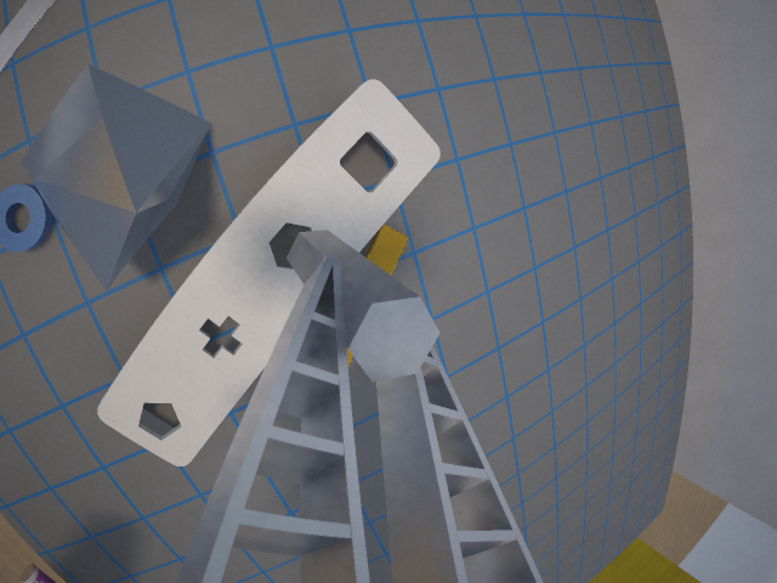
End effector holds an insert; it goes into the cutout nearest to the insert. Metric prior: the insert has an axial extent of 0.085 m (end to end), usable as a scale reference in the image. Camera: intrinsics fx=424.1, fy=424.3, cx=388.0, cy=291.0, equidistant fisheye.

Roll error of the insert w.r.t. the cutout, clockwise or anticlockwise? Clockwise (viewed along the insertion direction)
anticlockwise
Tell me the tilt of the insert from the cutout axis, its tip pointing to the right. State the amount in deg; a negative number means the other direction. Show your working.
Tip at x=314, y=255
50 mm back along its center line: x=350, y=293
If it were straight, that would be at x=355, y=277
The difference has a component of 4.7 px to the left
At about 3.1 px/mm, that's 4.7 / 3.1 = 1.5 mm
Its back end leans asin(1.5 / 50) = 2° that way, so its tip points to the right
So: +2
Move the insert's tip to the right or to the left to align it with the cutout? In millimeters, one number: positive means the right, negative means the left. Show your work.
Tip at x=314, y=255, cutout at x=294, y=247
Gap along the axis ≈ 20.7 mm
Pushed straight in, it lands at x=303, y=248
Its miss has a component of 8.9 px to the right
Scale that way ≈ 2.12 px/mm
Offset = 8.9 / 2.12 = 4.2 mm
So: -4.2
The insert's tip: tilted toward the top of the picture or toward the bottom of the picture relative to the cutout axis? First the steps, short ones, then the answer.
Tip at x=314, y=255
50 mm back along its center line: x=350, y=293
If it were straight, that would be at x=355, y=277
The difference has a component of 15.1 px toward the bottom of the picture
At about 3.19 px/mm, that's 15.1 / 3.19 = 4.7 mm
Its back end leans asin(4.7 / 50) = 5° that way, so its tip points toward the top of the picture
So: up
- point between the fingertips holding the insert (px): x=356, y=288
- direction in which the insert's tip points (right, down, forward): [-0.38, -0.31, 0.87]
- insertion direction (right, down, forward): [-0.41, -0.22, 0.89]
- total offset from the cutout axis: 4.4 mm
